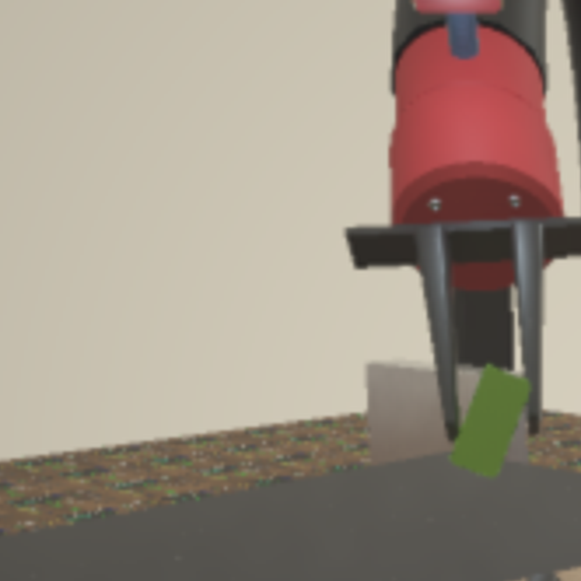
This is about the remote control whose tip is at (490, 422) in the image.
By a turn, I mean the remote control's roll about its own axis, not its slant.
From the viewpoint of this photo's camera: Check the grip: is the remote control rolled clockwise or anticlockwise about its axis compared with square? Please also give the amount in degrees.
25.8 degrees clockwise
